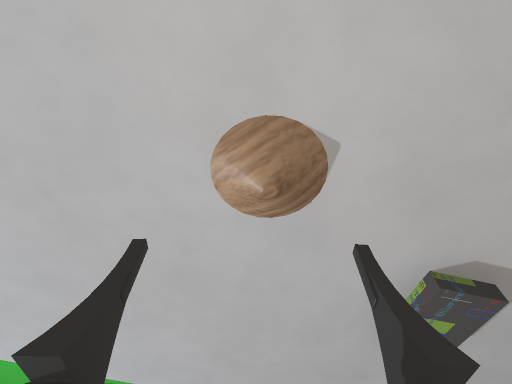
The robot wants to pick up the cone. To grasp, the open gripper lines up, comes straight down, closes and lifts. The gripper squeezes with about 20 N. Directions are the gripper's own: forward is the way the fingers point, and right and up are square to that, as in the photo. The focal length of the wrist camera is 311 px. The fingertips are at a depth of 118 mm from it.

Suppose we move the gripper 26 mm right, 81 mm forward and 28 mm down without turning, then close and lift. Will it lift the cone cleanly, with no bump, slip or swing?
No

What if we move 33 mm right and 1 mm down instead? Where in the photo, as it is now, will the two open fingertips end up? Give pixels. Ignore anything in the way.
(235, 247) and (438, 252)

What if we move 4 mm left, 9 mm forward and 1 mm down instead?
(144, 228) and (337, 233)

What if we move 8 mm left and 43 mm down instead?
(144, 312) and (316, 316)

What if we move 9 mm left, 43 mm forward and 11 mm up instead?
(151, 161) and (315, 166)

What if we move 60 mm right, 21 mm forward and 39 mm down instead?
(292, 274) and (446, 278)

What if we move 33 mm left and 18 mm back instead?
(30, 277) and (266, 283)

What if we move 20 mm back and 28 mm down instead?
(143, 335) and (352, 339)

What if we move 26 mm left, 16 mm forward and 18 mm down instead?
(107, 245) and (280, 249)
